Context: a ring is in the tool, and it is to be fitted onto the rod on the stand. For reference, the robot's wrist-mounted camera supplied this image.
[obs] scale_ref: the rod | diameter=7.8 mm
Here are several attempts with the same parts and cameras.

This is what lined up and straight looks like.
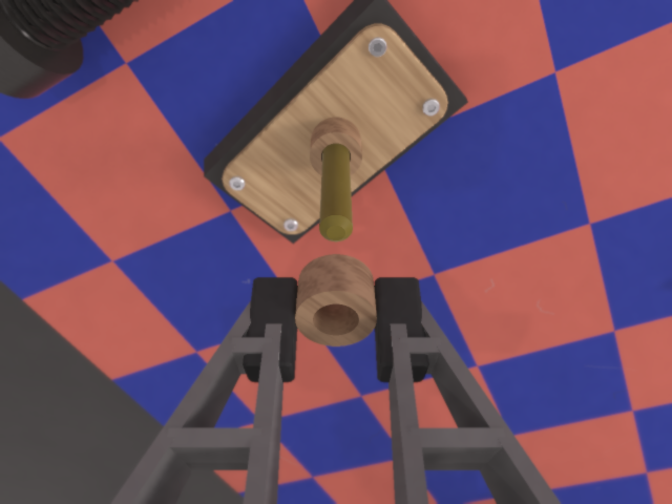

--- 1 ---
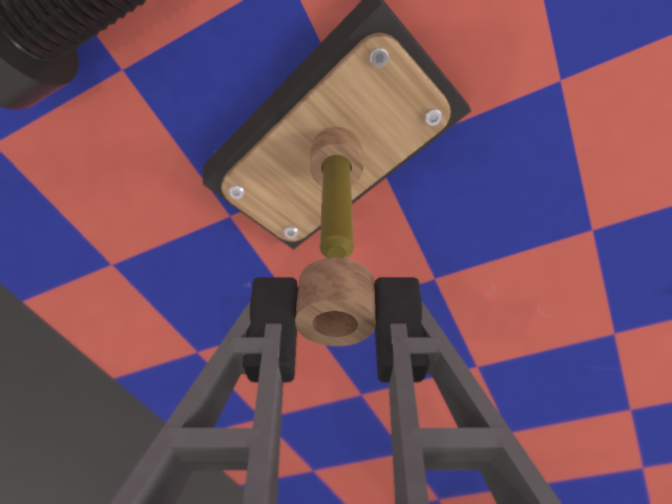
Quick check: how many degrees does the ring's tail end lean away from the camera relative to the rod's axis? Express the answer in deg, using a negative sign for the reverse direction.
5.2

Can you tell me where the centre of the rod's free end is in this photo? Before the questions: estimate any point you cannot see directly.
(336, 253)

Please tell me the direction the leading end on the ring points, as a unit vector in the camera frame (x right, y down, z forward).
[0.03, -0.73, 0.68]

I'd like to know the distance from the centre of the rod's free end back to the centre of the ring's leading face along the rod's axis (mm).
13

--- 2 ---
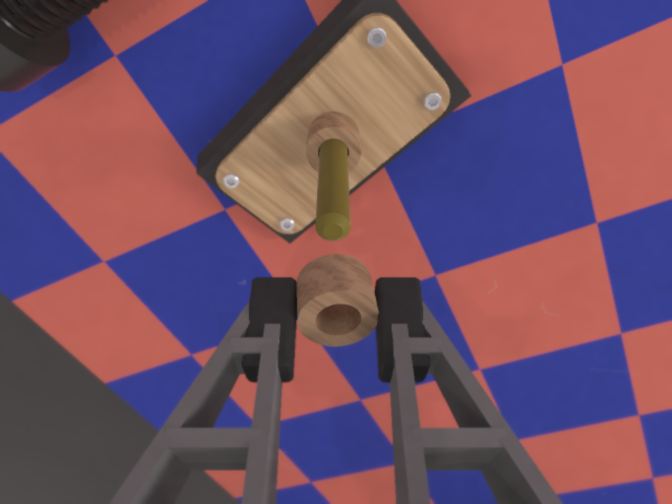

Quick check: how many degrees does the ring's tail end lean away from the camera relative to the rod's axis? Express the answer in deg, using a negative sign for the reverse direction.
0.1

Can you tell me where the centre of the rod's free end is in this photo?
(332, 232)

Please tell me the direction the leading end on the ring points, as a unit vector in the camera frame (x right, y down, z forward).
[-0.09, -0.64, 0.77]

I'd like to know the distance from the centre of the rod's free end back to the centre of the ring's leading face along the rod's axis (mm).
12

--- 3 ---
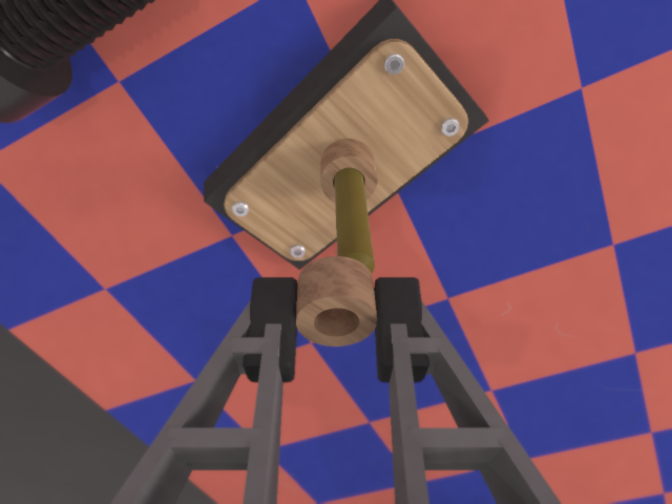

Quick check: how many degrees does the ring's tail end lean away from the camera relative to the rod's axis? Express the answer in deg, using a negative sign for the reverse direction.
4.6

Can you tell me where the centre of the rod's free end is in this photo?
(356, 272)

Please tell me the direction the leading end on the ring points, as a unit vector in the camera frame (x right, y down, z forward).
[-0.03, -0.69, 0.72]

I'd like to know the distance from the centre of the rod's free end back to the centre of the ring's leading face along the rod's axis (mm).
3

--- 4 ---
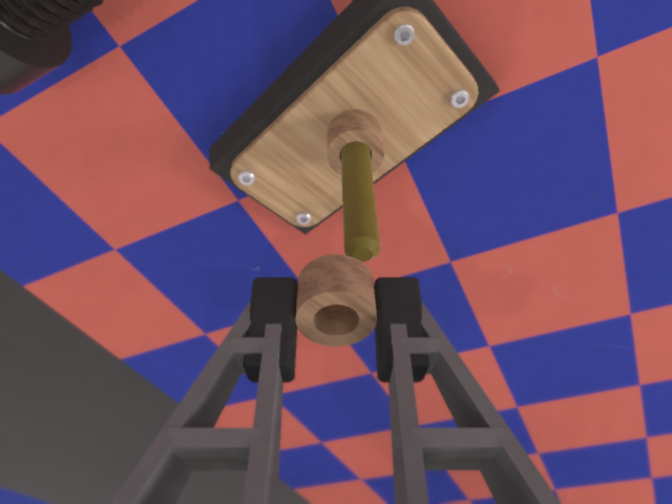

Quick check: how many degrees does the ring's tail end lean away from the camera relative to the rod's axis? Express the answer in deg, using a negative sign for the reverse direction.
-6.6

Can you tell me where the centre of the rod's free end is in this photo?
(362, 255)

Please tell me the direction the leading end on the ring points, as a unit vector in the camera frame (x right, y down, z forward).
[-0.01, -0.65, 0.76]

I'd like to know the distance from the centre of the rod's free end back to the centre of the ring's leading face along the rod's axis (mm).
7
